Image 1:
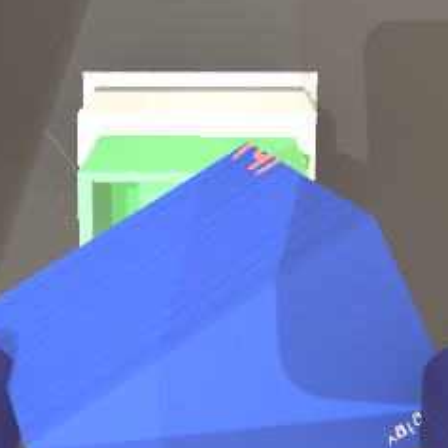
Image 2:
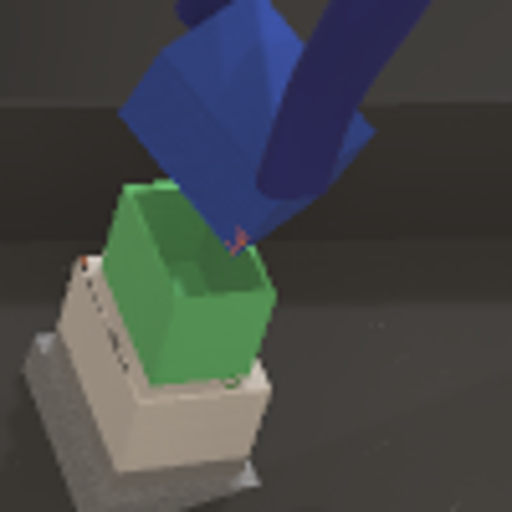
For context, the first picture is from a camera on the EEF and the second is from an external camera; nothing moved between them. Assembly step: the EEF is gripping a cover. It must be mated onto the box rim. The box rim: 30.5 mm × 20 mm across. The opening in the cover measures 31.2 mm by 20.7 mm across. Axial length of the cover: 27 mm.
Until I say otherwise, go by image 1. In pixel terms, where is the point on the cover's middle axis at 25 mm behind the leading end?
[253, 414]

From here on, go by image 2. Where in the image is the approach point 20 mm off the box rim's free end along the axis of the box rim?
[223, 164]

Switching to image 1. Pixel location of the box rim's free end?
[192, 244]

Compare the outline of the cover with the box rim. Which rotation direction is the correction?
Clockwise

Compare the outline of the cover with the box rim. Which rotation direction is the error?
Counterclockwise

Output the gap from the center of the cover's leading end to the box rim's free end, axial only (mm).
20 mm

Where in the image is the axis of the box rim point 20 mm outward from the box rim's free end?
[187, 304]

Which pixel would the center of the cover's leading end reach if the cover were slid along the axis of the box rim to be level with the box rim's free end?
[174, 241]

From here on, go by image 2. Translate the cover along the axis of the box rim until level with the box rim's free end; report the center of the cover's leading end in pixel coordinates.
[197, 230]

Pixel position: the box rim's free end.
[199, 240]

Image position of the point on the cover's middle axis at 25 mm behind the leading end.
[265, 96]

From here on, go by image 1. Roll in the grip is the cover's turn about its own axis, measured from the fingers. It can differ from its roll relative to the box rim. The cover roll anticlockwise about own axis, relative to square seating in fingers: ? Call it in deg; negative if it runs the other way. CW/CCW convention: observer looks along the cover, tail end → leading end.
27

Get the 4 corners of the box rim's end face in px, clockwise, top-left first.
[77, 172], [307, 172], [304, 314], [81, 312]

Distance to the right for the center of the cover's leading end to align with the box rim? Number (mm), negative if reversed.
2

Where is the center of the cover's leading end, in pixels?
[165, 301]

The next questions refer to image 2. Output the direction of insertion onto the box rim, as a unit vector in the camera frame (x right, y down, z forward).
[-0.22, 0.72, 0.66]

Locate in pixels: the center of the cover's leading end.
[221, 153]

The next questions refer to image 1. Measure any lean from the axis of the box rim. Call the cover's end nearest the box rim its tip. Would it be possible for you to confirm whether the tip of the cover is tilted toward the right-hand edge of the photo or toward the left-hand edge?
It is tilted toward the left-hand edge.

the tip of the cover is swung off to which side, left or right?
left
